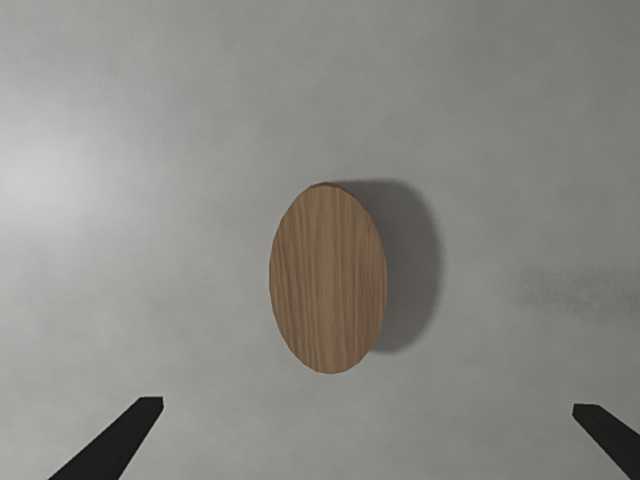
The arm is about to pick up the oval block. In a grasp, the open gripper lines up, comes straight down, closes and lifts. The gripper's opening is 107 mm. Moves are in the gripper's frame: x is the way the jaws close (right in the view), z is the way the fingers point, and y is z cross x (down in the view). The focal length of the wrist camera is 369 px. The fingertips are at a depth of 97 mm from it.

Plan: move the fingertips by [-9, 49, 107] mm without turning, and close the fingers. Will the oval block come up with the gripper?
No.

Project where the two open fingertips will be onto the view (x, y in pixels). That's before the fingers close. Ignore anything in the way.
[237, 357] and [423, 360]
